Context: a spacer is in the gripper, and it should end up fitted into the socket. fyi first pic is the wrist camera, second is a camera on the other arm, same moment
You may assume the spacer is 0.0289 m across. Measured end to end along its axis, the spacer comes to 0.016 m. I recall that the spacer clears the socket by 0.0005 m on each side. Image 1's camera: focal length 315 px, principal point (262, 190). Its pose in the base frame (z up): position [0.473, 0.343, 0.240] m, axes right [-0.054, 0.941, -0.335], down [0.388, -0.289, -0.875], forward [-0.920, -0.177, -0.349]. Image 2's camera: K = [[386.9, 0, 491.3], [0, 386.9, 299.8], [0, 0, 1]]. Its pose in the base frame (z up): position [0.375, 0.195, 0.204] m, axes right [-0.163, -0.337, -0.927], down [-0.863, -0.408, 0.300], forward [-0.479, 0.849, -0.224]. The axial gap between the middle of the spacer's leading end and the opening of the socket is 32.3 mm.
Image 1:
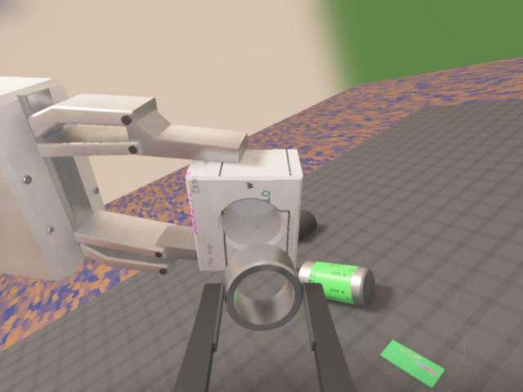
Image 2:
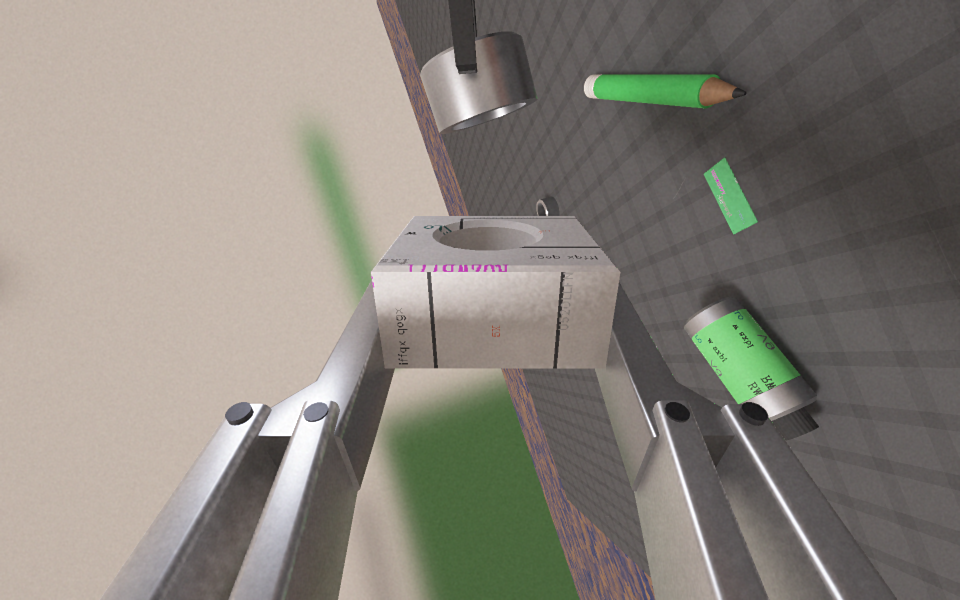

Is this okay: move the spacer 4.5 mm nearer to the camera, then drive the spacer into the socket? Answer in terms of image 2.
No. Swing the spacer's tail end 17.5 degrees to the right and 5.9 degrees nearer to the camera, pivoting on its leading end. Then make that move, and push it straight in.
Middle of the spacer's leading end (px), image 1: (260, 275)
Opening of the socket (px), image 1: (251, 226)
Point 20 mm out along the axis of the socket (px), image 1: (250, 254)
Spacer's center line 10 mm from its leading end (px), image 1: (262, 289)
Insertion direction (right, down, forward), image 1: [0.00, -0.53, 0.85]
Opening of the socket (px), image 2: (487, 233)
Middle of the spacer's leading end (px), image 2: (487, 117)
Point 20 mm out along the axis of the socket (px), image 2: (487, 164)
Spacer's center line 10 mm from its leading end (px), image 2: (476, 78)
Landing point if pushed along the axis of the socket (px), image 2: (488, 229)
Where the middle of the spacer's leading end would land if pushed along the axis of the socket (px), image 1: (260, 226)
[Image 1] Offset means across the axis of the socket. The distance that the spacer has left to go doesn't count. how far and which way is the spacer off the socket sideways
4.5 mm right
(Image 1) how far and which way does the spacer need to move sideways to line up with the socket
4.5 mm left
